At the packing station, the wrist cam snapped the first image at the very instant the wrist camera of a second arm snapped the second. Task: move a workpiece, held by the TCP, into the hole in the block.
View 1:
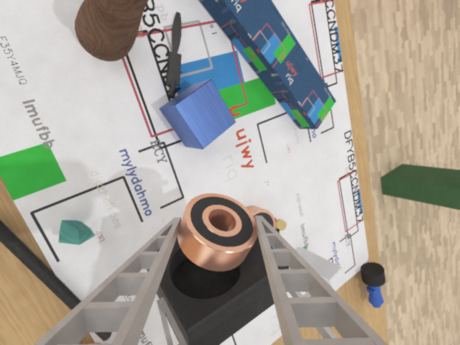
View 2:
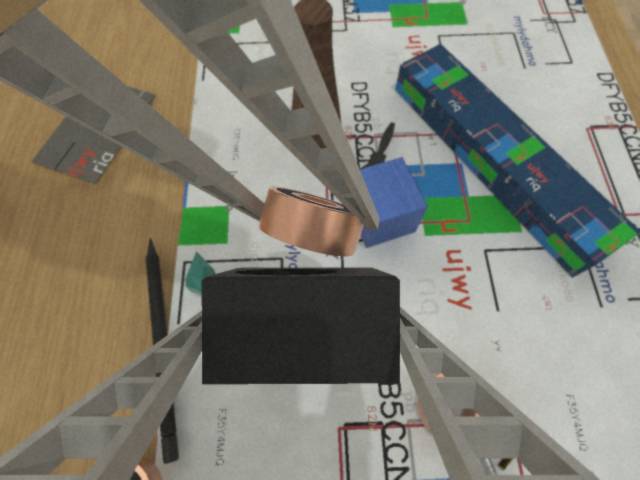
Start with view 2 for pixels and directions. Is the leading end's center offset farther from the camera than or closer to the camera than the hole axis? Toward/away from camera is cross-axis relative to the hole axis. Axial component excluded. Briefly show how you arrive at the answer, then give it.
View 2: leading end at (307, 238), hole at (287, 271)
View 1: leading end at (213, 238), hole at (206, 264)
Let g be the gap along the axis, d the offset away from view 2's camera, and s the offset to the right in view 2
s ≈ 7.8 mm
In view 2 it looks 12.8 mm out along the axis: 1.0 g + 0.06 d = 12.8
In view 1 it looks 12.6 mm out along the axis: 0.59 g + 0.71 d + 0.39 s = 12.6
Solving: g = 12.6 mm, d = 3.0 mm
Answer: Farther
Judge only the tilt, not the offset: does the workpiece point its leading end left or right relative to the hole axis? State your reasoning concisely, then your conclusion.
Leading end at (307, 238)
10 mm back along its center line: (314, 214)
If it were straight, that would be at (307, 213)
The difference has a component of 6.9 px right
At about 2.58 px/mm, that's 6.9 / 2.58 = 2.7 mm
Its back end leans asin(2.7 / 10) = 16° that way, so its leading end points left
Answer: Left
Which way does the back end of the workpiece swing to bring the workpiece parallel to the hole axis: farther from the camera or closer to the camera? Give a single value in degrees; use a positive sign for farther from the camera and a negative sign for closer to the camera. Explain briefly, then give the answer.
If it were straight, the workpiece would be seen about 91° from end-on
It's seen about 79° from end-on
Its back end leans 91 - 79 = 12° closer to the camera, so its leading end points farther from the camera
Answer: 12
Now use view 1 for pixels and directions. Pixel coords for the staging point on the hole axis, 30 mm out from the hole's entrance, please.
(201, 226)
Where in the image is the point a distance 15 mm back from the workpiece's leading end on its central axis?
(222, 220)
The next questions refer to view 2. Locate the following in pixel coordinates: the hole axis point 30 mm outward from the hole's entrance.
(286, 193)
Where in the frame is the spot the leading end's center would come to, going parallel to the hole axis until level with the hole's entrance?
(307, 270)
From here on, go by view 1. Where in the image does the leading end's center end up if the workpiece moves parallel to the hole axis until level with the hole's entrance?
(214, 253)
